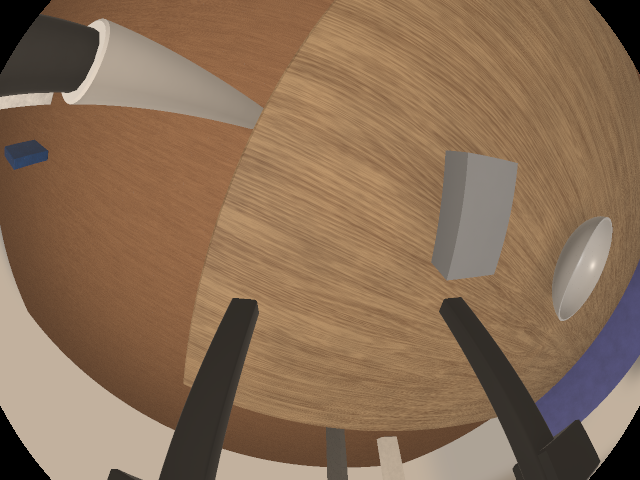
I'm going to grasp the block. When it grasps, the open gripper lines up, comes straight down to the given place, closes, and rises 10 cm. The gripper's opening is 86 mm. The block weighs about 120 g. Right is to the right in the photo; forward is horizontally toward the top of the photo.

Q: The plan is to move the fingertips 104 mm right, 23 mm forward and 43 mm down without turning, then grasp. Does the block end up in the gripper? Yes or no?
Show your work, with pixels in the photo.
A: Open fingertips: (442, 225) and (522, 231)
Their height above the table: 30 mm
Way in: clear.
Between the pads: nothing. They close 2 mm short of it.
Answer: No

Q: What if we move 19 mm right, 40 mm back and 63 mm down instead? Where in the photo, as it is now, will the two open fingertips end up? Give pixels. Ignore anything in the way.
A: (308, 294) and (413, 293)

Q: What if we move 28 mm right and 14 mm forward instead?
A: (322, 280) and (490, 276)
